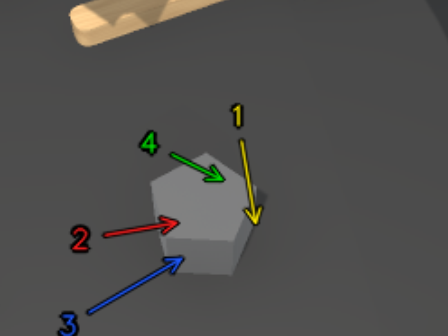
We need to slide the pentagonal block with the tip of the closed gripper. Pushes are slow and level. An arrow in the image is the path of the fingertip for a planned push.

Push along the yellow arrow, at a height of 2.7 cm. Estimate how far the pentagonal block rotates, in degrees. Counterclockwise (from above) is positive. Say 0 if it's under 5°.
-25
